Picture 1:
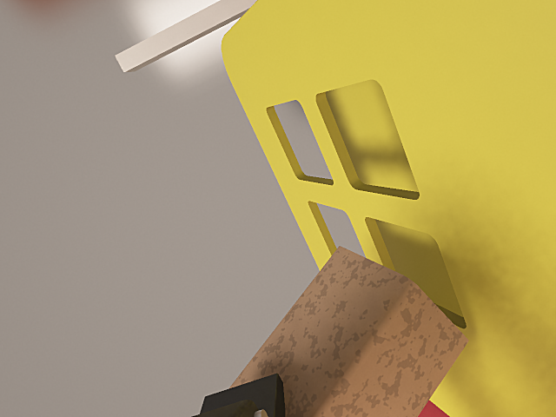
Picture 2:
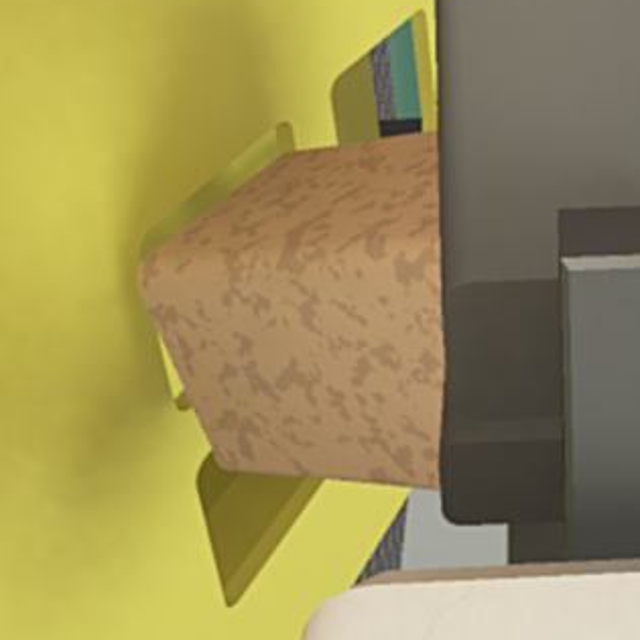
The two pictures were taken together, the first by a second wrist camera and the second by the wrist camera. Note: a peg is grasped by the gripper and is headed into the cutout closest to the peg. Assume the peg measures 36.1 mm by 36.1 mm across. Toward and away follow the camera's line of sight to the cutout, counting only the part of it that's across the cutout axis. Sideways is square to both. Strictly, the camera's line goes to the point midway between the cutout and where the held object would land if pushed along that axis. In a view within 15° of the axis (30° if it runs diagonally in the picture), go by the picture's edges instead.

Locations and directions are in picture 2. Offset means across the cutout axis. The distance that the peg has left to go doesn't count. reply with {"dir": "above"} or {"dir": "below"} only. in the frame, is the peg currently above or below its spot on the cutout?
{"dir": "below"}
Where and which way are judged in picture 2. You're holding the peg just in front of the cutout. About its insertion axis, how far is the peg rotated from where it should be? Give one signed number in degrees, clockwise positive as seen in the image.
+3°
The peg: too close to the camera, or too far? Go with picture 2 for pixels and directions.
Too close
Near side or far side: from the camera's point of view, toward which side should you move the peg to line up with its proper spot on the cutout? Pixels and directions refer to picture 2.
Far side
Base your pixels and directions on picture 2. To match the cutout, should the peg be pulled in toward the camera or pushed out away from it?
Pushed out
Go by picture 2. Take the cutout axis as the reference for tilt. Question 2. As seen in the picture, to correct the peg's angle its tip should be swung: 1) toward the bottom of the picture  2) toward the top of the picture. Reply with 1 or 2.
2
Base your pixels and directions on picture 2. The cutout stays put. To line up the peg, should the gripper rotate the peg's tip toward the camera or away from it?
Rotate the tip 16° toward the camera.
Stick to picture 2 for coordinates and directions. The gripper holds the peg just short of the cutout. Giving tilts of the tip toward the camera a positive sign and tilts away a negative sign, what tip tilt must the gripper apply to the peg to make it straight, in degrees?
+16°
